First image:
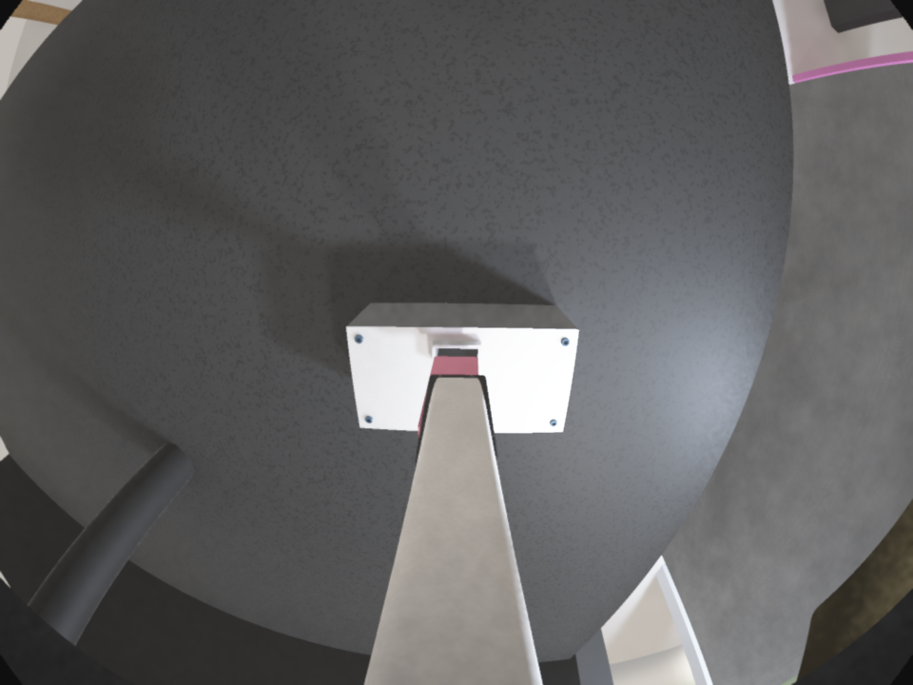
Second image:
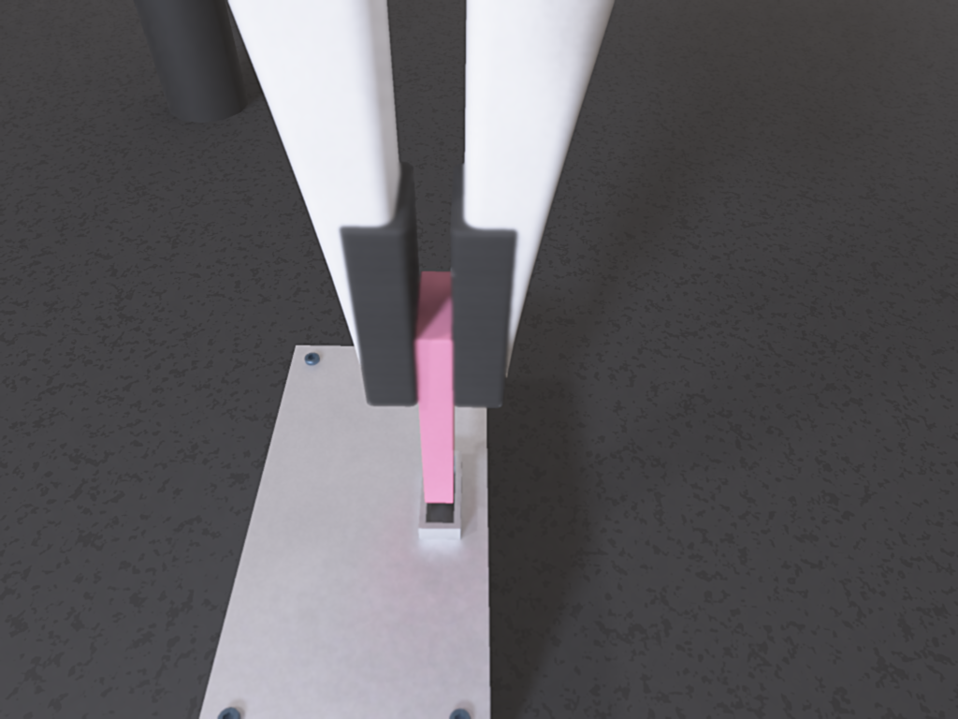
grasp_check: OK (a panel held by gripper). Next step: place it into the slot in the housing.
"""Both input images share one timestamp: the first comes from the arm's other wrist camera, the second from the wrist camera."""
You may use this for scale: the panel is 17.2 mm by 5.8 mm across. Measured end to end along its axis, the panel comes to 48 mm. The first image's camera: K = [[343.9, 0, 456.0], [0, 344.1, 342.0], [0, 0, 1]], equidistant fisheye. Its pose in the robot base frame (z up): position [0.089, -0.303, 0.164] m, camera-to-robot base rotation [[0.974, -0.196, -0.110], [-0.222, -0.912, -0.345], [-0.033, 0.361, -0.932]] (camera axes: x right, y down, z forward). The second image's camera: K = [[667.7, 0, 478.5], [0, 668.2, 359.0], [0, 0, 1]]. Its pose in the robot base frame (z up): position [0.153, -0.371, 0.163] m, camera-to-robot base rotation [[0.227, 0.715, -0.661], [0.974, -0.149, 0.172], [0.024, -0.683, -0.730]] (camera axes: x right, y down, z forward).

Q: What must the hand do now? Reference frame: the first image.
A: It's lined up and straight, so slide it straight in.
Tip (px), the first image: (456, 363)
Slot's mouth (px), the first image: (456, 355)
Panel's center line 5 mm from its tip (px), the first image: (455, 368)
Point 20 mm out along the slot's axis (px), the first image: (455, 377)
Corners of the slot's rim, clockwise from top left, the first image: (435, 348), (478, 348), (477, 362), (435, 361)
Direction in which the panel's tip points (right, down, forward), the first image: [0.04, -0.36, 0.93]
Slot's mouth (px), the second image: (441, 488)
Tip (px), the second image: (440, 468)
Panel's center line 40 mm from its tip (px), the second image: (436, 337)
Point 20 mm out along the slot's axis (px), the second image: (439, 434)
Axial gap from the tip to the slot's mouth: 7.9 mm
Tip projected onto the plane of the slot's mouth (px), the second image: (441, 487)
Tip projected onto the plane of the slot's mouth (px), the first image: (456, 355)
